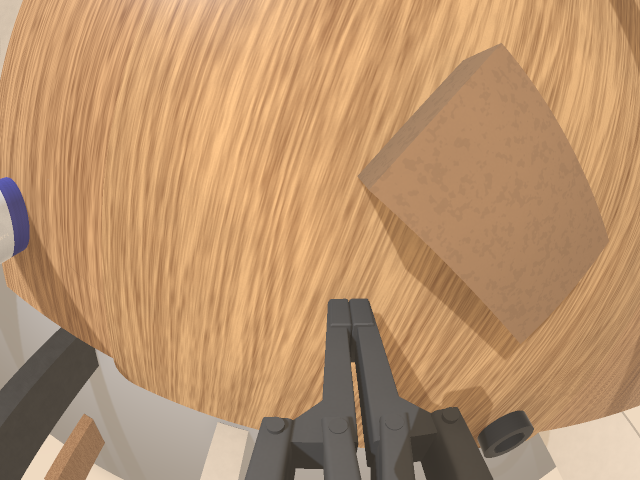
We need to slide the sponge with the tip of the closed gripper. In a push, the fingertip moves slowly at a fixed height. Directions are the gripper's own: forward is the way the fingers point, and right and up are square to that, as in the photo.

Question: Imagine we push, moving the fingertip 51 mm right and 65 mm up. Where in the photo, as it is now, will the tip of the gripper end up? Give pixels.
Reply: (482, 168)

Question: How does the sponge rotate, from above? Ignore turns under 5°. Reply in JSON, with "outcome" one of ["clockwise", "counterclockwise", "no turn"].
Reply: {"outcome": "clockwise"}
